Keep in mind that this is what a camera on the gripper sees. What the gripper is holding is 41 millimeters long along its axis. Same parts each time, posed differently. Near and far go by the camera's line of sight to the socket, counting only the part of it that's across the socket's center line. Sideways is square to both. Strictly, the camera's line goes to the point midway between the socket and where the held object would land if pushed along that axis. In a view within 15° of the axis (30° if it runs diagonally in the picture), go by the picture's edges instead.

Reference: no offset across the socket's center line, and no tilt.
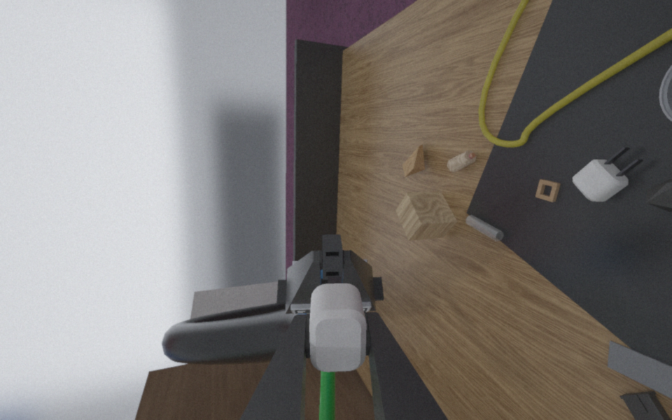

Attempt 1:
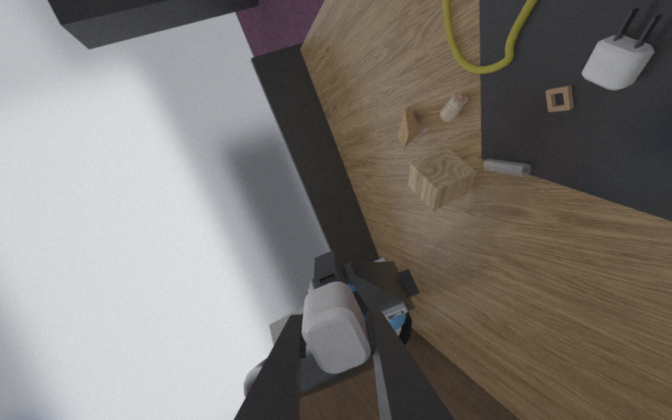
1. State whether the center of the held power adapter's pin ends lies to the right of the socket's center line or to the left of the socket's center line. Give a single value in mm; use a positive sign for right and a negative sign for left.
0.4
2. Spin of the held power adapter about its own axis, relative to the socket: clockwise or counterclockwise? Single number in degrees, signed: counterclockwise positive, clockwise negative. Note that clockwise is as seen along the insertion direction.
0
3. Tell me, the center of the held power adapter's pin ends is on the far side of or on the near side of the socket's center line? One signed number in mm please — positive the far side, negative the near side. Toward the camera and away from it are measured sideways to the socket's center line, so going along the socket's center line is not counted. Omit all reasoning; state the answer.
-0.1
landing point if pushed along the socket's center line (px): x=333, y=289

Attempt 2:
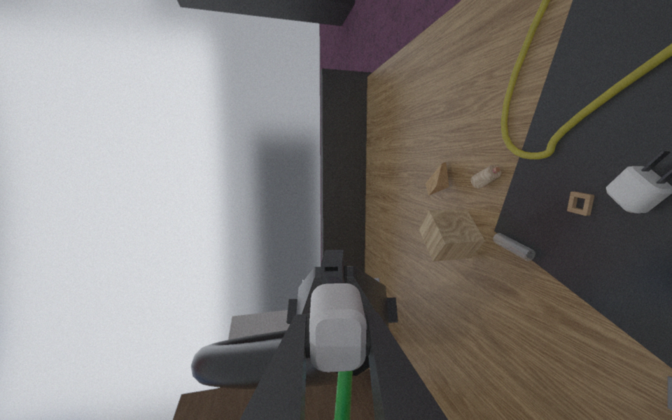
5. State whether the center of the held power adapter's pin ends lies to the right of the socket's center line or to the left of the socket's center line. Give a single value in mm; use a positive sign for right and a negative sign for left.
2.1
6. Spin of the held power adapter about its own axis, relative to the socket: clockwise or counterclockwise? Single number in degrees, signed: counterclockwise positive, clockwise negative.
-2
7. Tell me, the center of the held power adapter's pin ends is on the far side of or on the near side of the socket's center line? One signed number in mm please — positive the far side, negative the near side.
-4.2
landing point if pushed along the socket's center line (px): x=336, y=273

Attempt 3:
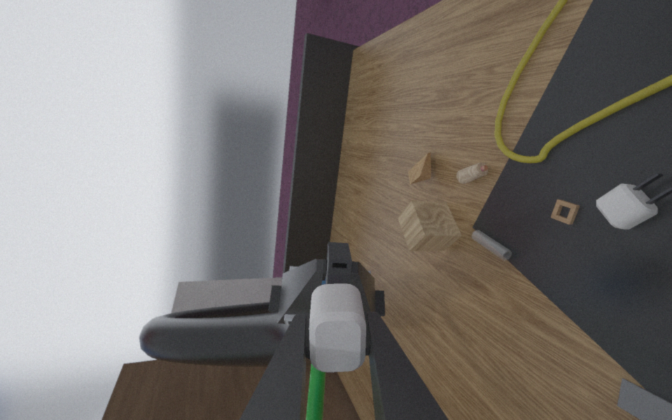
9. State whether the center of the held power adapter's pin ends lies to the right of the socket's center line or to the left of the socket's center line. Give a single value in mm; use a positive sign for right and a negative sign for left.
-2.4
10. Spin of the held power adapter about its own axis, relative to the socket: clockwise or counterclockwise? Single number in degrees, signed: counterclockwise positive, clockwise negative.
5
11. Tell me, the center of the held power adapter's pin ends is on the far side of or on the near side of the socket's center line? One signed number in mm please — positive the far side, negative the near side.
2.0
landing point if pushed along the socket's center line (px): x=334, y=281

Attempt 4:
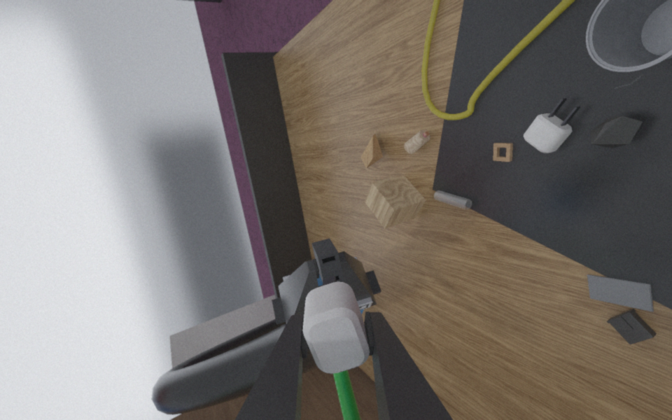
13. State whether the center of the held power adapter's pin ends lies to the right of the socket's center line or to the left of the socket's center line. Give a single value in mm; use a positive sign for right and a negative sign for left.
-3.4
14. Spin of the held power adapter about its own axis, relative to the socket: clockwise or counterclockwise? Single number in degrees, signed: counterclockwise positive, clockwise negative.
7
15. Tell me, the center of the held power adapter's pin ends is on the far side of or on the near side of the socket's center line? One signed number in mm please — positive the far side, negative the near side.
-1.8
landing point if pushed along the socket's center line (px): x=324, y=269
